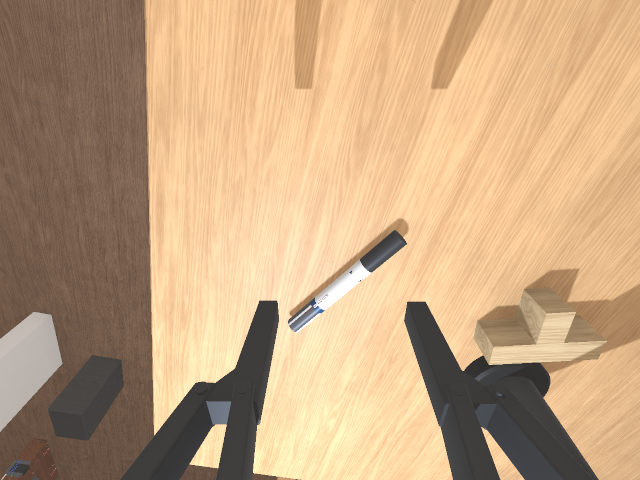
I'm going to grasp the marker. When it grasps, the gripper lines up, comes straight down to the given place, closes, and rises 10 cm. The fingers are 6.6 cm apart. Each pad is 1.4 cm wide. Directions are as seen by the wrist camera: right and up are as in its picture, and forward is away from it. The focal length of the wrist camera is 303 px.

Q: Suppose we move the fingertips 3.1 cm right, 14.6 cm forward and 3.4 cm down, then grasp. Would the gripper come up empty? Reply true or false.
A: true

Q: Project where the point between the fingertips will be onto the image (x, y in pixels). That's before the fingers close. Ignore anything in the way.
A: [362, 310]

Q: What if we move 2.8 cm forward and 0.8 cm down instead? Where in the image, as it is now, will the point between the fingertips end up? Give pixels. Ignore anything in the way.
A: [338, 313]

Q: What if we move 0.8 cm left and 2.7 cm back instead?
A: [327, 326]

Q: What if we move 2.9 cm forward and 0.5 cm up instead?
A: [338, 291]

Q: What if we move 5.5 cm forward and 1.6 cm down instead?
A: [336, 315]
